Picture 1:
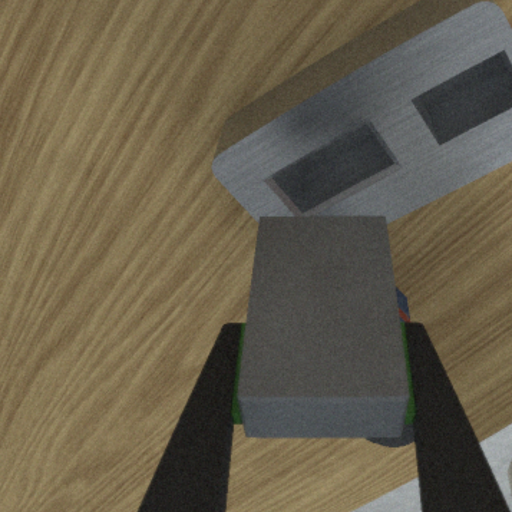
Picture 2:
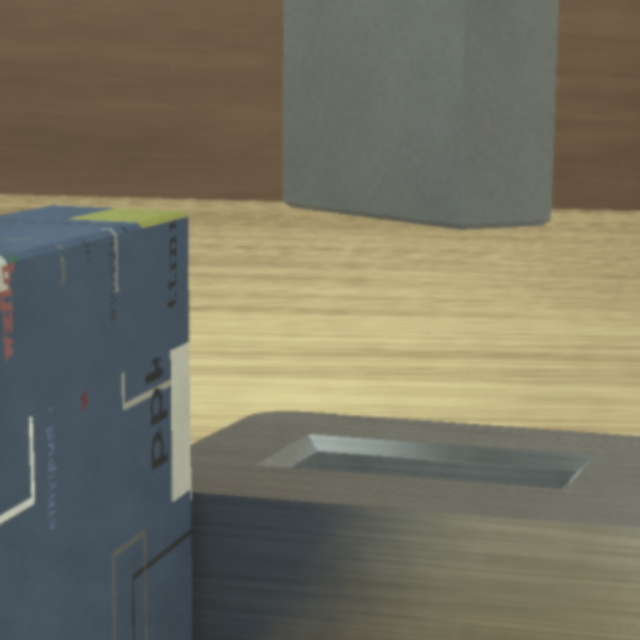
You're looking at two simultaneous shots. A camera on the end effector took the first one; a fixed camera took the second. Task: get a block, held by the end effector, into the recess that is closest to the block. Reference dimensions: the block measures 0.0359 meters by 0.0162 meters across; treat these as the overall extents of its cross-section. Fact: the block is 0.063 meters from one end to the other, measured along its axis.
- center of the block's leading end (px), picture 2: (413, 216)
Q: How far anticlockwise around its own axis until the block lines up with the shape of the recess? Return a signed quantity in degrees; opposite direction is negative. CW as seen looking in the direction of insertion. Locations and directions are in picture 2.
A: +33
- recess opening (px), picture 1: (332, 173)
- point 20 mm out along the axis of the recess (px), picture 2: (432, 315)
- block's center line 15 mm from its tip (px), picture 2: (415, 102)
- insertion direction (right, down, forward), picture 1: [0.00, -0.66, 0.75]
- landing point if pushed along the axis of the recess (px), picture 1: (322, 175)
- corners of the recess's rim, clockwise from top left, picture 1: (271, 181), (366, 126), (395, 166), (302, 216)
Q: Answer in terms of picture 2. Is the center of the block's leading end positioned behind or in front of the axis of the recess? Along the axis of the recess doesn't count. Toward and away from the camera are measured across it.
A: behind
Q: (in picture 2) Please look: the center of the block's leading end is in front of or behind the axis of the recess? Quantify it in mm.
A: 2.2 mm behind
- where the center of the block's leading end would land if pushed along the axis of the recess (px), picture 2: (409, 456)
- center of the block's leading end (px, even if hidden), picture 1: (322, 236)
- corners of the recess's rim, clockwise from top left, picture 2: (274, 463), (317, 437), (578, 457), (553, 484)
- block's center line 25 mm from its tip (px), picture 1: (323, 296)
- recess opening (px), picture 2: (429, 460)
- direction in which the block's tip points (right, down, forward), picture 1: [0.00, -0.66, 0.75]
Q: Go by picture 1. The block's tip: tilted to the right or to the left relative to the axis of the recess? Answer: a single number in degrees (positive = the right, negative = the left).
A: 0
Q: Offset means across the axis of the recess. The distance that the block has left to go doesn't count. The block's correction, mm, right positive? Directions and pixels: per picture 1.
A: 3.5 mm
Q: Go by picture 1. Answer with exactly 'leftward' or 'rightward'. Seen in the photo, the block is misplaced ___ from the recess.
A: leftward
